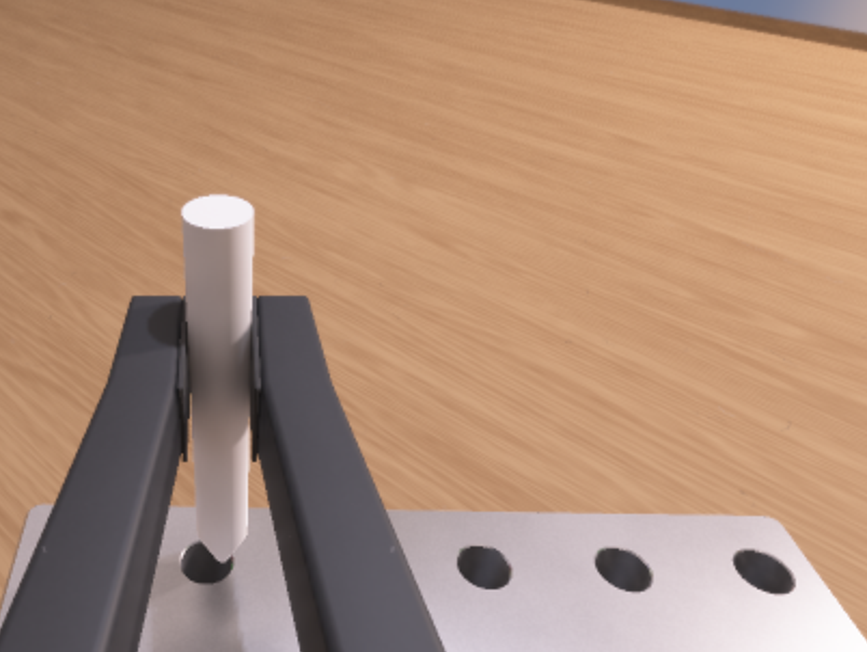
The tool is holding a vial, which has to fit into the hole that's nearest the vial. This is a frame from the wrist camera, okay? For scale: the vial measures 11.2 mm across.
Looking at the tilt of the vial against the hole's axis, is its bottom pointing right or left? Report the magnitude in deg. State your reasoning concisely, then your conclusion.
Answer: Bottom at (222, 557)
50 mm back along its center line: (220, 392)
If it were straight, that would be at (223, 393)
The difference has a component of 2.9 px left
At about 5.34 px/mm, that's 2.9 / 5.34 = 0.5 mm
Its top leans asin(0.5 / 50) = 1° that way, so its bottom points right
Answer: right, 1 degree

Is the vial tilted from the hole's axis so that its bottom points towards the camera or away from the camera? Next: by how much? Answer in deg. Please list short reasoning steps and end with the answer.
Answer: Bottom at (222, 557)
50 mm back along its center line: (220, 392)
If it were straight, that would be at (223, 393)
The difference has a component of 0.4 px away from the camera
At about 3.51 px/mm, that's 0.4 / 3.51 = 0.1 mm
Its top leans asin(0.1 / 50) = 0° that way
Answer: 0 degrees
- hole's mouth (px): (206, 561)
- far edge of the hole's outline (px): (206, 540)
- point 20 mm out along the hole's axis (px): (205, 504)
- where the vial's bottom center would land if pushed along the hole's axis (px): (222, 563)
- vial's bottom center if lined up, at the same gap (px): (206, 555)
